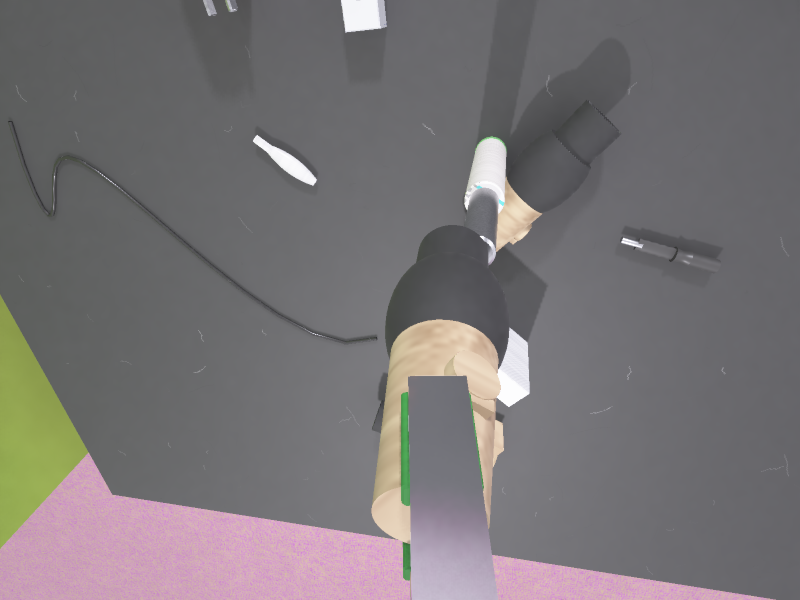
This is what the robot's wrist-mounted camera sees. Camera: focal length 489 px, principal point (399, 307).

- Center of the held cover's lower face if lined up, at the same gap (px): (476, 256)
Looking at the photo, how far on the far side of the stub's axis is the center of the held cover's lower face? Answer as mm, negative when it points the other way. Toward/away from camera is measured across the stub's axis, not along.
1.3
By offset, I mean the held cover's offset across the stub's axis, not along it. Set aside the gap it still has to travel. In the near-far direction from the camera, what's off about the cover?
It's too far from the camera.
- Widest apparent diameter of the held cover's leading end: 70 px
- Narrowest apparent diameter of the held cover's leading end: 59 px
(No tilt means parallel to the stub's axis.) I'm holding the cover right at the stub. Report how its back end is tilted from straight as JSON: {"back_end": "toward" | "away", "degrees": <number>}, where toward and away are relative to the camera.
{"back_end": "away", "degrees": 5}
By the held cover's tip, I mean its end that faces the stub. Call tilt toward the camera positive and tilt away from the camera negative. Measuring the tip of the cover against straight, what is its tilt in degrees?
+5°
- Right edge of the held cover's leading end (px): (487, 260)
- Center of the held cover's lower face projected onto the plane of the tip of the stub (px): (453, 253)
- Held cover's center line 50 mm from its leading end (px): (444, 349)
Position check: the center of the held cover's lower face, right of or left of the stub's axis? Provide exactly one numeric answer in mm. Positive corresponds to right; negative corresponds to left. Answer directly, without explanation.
-8.4
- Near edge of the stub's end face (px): (479, 239)
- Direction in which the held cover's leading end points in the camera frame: [0.13, -0.61, 0.78]
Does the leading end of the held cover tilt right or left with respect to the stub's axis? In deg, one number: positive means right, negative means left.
-4
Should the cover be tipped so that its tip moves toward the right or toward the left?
Its tip should move toward the right.
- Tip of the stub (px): (476, 253)
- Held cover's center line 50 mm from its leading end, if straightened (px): (434, 336)
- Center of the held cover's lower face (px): (452, 255)
